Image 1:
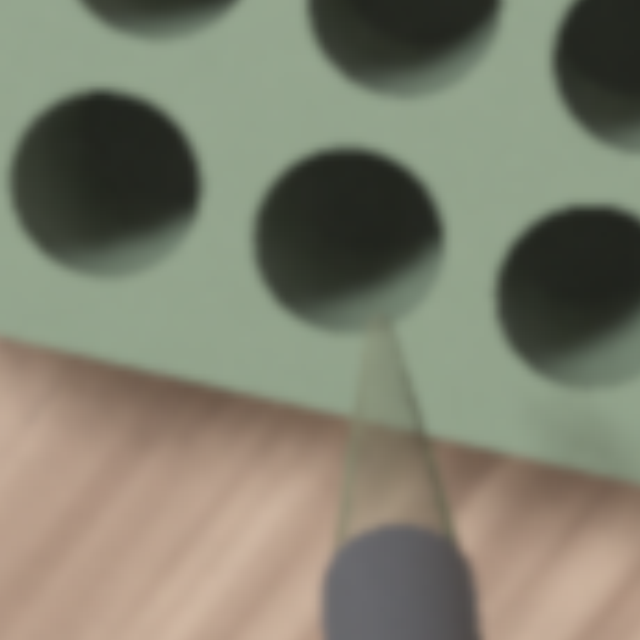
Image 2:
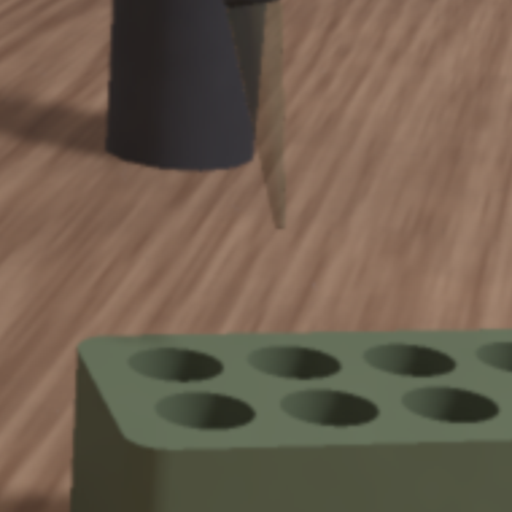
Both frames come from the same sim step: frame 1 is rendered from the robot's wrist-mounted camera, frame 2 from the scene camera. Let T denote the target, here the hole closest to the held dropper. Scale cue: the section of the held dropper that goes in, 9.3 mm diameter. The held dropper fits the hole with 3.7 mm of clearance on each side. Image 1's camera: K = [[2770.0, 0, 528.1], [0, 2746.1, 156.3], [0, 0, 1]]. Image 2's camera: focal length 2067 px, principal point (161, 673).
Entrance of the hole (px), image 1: (348, 240)
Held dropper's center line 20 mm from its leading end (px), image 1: (389, 453)
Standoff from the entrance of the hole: 23.9 mm
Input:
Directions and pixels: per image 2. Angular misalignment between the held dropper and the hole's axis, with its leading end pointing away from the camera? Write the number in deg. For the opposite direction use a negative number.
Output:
-10
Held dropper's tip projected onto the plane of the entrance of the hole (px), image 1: (397, 261)
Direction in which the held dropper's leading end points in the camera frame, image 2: [0.14, 0.94, 0.30]
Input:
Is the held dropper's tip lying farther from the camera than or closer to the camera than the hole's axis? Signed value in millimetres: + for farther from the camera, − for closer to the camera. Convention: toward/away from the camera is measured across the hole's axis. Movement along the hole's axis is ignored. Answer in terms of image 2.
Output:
-0.6
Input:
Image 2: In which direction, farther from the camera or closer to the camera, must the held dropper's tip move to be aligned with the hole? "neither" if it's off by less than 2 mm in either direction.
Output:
neither
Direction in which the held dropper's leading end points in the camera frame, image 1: [-0.08, -0.41, 0.91]
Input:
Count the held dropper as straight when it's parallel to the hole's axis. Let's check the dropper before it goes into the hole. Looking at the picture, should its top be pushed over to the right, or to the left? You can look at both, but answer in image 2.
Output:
Right
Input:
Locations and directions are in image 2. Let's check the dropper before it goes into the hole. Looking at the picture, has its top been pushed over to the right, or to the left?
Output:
Left
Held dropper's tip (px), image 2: (280, 228)
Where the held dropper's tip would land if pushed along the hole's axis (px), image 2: (268, 361)
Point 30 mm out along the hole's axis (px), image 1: (318, 317)
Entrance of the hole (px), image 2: (294, 362)
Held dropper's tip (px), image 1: (380, 323)
